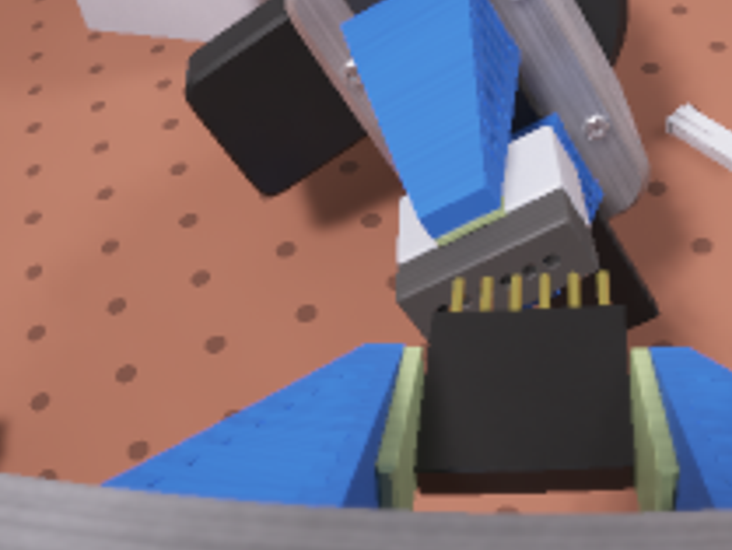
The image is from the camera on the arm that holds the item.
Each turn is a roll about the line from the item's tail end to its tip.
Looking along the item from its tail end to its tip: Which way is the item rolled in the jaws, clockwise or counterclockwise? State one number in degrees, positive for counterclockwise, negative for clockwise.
5
